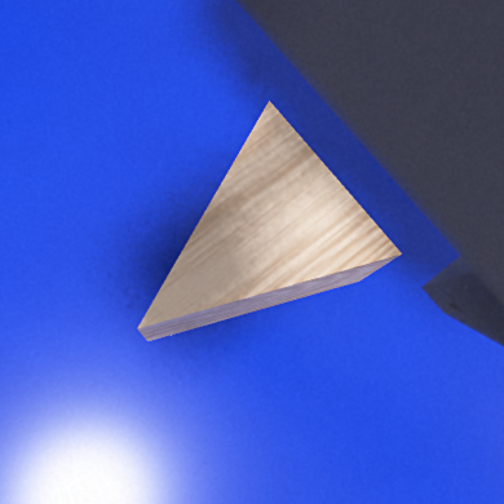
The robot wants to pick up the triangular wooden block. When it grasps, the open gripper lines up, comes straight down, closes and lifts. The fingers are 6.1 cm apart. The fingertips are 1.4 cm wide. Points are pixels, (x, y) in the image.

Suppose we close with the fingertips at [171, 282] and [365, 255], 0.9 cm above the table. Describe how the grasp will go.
A finger hits the triangular wooden block on the way in.
